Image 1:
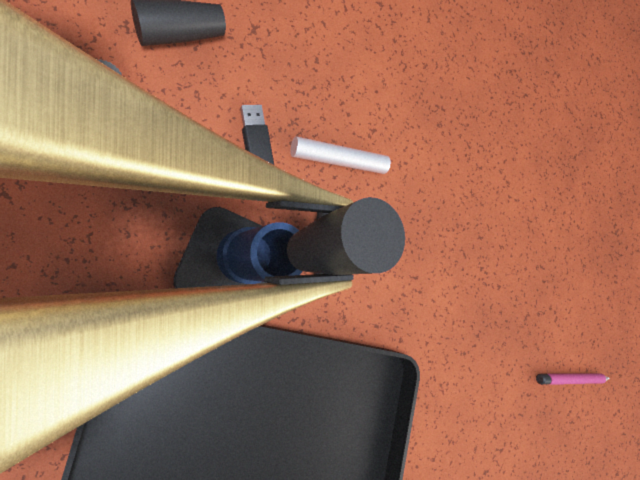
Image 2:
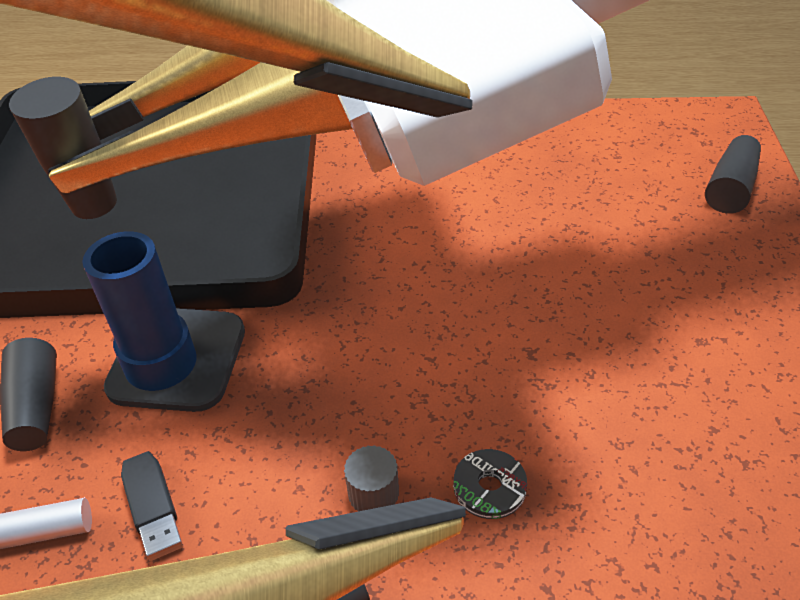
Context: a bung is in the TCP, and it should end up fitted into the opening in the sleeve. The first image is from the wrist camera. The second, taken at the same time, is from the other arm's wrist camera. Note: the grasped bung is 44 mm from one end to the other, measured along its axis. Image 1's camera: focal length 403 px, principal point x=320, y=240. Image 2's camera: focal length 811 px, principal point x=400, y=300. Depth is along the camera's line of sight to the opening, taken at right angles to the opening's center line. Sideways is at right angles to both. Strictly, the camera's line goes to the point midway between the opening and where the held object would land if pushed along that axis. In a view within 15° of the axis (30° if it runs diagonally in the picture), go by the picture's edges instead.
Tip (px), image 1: x=306, y=250
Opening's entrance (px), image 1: x=280, y=252
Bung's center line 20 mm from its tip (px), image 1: x=332, y=244
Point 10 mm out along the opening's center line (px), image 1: x=288, y=252
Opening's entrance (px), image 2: x=118, y=254
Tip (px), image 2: x=94, y=203
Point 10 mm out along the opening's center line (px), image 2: x=110, y=233
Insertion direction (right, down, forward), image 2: [0.04, 0.70, 0.71]
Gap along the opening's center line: 24.1 mm
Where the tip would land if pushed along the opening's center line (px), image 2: x=114, y=255
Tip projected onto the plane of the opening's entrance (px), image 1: x=283, y=252
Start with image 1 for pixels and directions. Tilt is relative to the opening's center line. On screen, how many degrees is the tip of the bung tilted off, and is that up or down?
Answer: 3.6°, down
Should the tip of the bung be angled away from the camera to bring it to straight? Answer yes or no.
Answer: yes
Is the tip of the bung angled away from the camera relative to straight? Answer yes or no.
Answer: no
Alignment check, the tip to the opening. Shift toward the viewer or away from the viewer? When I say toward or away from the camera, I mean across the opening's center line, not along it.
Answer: Toward
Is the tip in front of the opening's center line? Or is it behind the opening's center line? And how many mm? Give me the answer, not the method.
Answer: Behind, 1.5 mm
